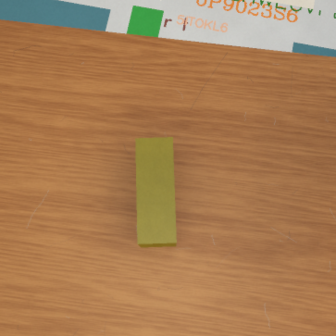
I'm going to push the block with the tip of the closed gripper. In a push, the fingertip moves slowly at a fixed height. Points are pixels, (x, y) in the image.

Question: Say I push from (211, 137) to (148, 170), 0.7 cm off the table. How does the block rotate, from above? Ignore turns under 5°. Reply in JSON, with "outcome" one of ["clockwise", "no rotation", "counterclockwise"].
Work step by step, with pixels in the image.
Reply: In the image, it goes mostly left.
The center of mass is at (156, 193).
The push's line passes above the center of mass.
Pushing left, above the center of mass, turns it counterclockwise.
Answer: {"outcome": "counterclockwise"}
